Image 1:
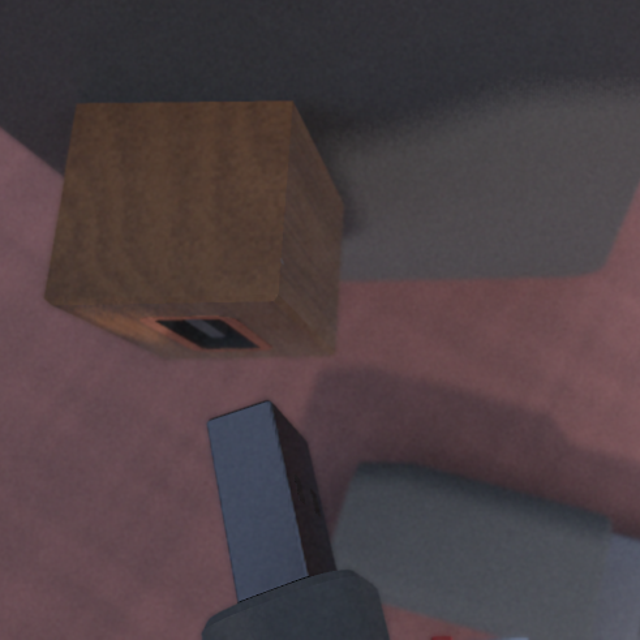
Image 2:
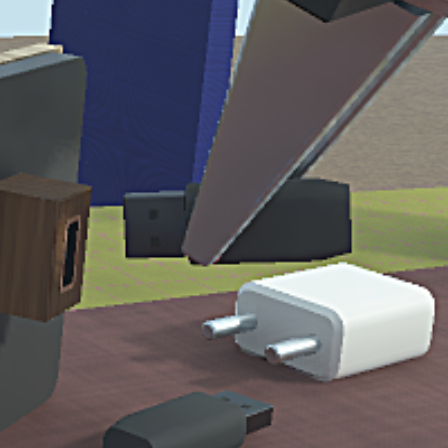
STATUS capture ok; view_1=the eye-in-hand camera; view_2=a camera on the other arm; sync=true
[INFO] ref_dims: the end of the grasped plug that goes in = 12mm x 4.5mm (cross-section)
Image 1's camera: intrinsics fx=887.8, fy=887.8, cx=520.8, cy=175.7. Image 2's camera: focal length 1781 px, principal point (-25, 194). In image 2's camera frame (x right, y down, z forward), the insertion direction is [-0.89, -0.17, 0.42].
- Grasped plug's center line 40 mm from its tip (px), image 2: (337, 218)
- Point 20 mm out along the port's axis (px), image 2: (168, 274)
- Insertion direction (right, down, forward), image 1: [-0.02, -0.93, 0.36]
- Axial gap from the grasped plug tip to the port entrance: 8.2 mm
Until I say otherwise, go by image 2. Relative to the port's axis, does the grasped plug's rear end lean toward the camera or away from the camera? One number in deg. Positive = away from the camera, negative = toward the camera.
15
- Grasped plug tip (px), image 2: (124, 226)
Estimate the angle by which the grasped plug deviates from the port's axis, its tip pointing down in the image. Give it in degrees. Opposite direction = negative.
13
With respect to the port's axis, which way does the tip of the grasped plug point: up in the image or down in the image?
Down
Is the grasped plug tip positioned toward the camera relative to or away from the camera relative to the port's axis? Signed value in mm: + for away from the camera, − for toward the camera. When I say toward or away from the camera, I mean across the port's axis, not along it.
4.3
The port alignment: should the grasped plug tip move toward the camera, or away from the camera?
Toward
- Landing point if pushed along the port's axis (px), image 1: (269, 318)
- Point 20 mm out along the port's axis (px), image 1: (184, 603)
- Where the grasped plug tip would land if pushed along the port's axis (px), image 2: (85, 218)
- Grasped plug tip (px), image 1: (260, 430)
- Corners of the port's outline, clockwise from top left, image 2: (67, 224), (78, 219), (72, 282), (61, 288)
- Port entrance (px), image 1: (211, 335)
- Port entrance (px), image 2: (70, 253)
